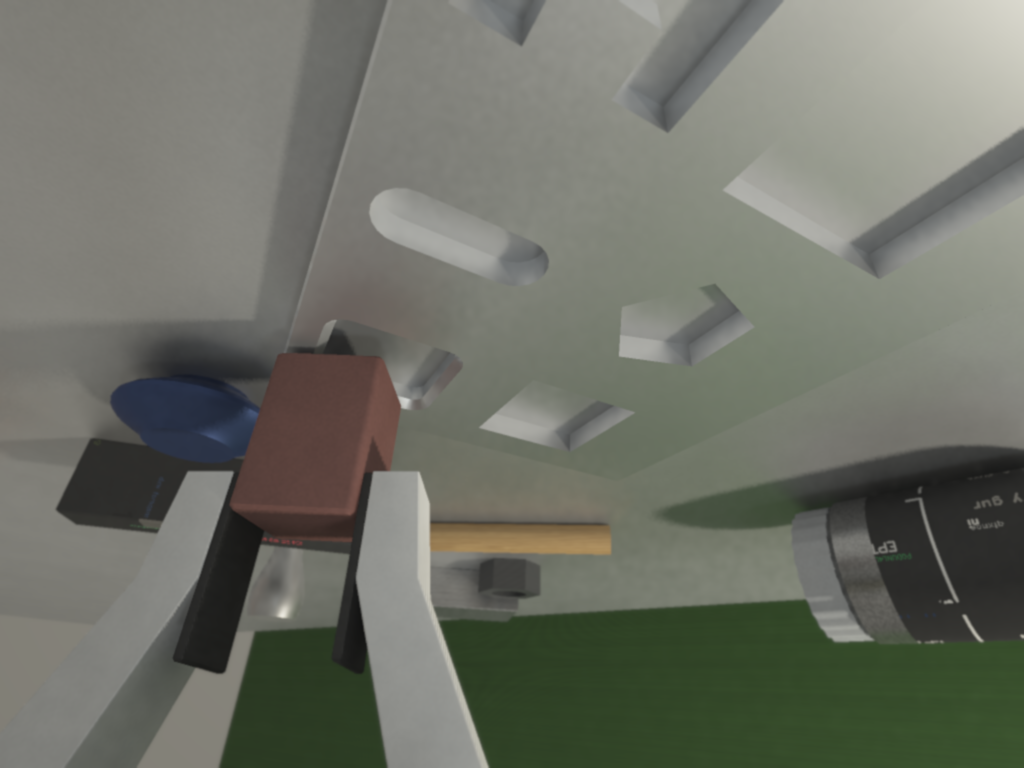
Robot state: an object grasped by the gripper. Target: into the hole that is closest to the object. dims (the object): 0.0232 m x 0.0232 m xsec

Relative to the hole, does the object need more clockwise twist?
Yes.
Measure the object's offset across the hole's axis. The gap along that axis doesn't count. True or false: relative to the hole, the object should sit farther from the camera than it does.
False
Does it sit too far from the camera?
Yes.
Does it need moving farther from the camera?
No.
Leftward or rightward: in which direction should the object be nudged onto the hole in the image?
Rightward
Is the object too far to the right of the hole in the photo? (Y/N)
N
